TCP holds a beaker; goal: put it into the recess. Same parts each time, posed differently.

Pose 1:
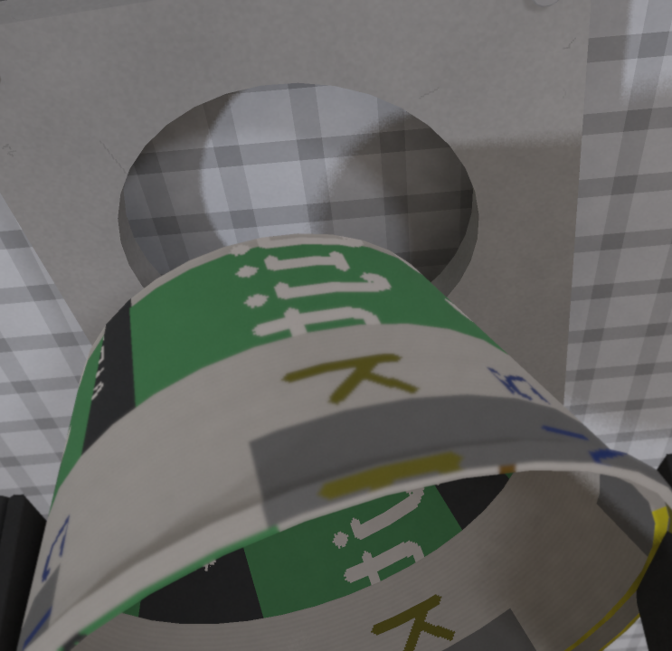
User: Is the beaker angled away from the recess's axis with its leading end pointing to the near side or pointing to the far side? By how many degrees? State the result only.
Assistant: far side, 1.9°
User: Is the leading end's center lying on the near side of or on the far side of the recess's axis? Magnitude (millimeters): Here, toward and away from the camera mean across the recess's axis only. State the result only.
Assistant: far side, 2.2 mm
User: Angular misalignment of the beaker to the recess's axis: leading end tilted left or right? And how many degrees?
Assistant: left, 14.6°

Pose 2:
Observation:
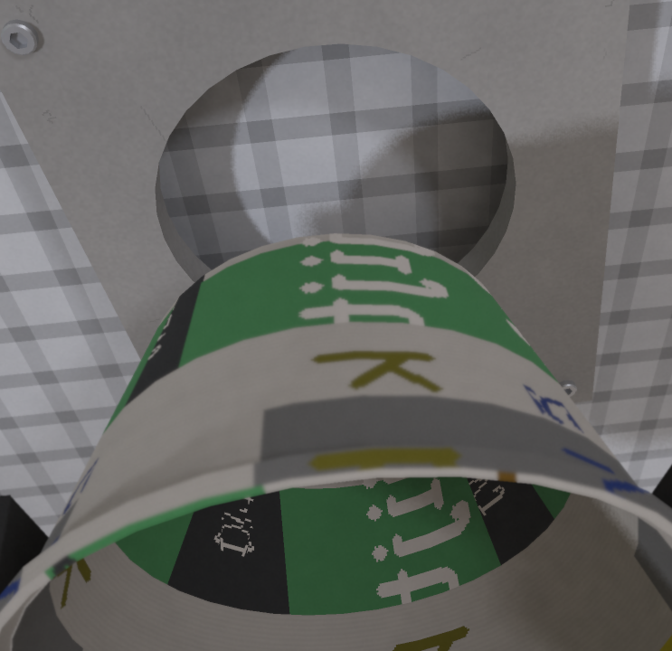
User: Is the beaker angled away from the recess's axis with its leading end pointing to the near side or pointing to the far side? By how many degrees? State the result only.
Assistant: far side, 2.0°
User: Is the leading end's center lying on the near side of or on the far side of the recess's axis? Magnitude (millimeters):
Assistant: far side, 7.2 mm
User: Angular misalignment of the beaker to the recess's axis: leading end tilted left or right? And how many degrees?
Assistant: left, 1.3°

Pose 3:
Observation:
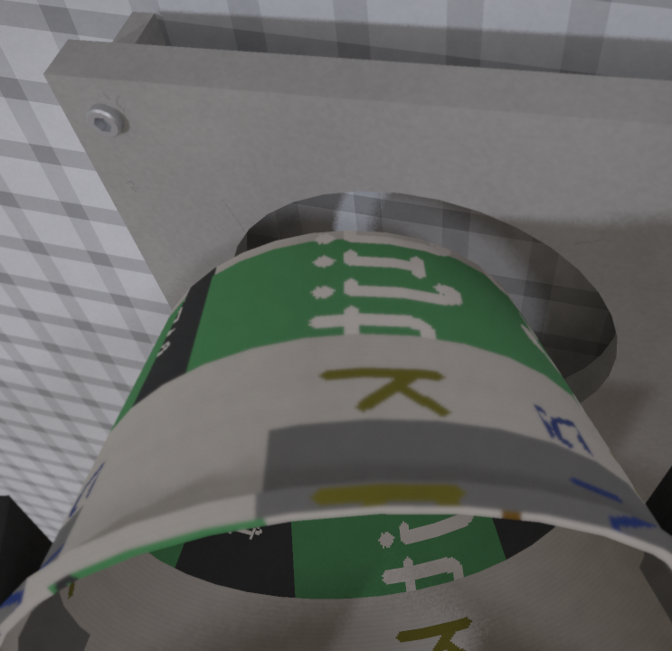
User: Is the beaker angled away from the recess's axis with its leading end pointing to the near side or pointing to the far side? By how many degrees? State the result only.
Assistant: far side, 11.8°
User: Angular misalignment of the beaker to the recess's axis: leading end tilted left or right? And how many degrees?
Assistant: left, 16.6°

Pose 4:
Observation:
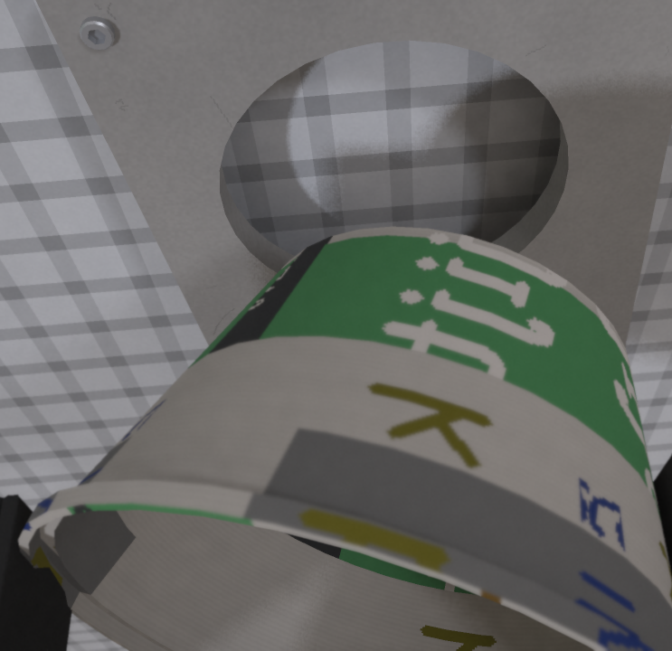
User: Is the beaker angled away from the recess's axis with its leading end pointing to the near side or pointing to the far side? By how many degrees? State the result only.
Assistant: far side, 3.2°
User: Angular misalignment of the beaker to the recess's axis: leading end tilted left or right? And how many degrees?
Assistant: right, 19.8°

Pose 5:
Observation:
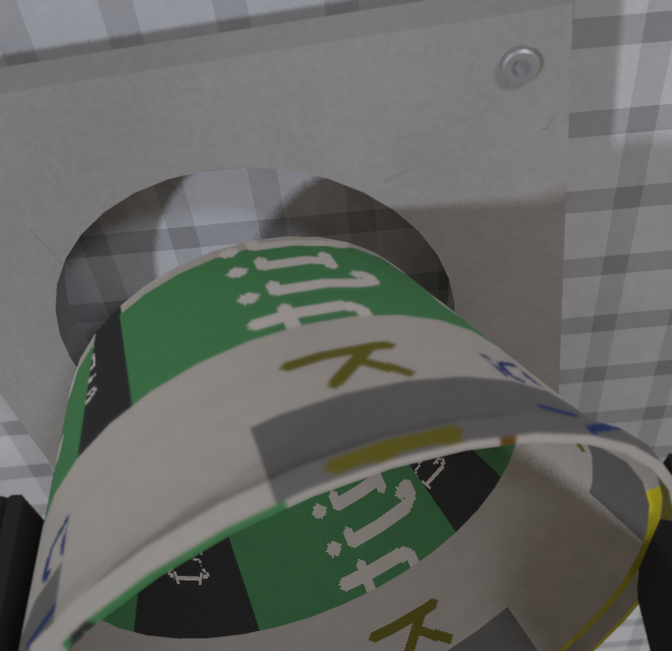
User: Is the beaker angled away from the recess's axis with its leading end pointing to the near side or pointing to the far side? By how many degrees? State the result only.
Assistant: far side, 2.4°
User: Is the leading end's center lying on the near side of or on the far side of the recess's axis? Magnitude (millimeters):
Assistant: far side, 2.4 mm
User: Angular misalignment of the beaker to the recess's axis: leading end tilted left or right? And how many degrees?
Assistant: left, 17.4°
